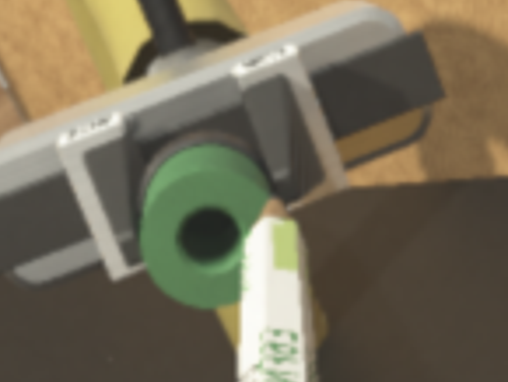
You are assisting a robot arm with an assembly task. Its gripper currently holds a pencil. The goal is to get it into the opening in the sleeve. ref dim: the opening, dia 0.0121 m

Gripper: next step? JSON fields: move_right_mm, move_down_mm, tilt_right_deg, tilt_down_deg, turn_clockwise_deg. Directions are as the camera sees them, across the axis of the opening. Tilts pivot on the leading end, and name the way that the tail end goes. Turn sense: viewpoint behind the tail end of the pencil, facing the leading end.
{"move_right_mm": -12.3, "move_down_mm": 8.5, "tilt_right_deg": 3, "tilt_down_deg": -8, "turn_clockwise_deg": 0}

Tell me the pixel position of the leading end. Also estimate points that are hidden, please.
(274, 196)

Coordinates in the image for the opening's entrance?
(211, 239)

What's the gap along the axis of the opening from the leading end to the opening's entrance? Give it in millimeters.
Unclear from nearly end-on: roughly 0 to 19 mm. A side view would settle it.

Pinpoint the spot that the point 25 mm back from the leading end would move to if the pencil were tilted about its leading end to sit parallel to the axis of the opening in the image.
(284, 225)

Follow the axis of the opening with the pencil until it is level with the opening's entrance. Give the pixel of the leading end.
(274, 196)

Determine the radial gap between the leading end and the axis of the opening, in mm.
15.0
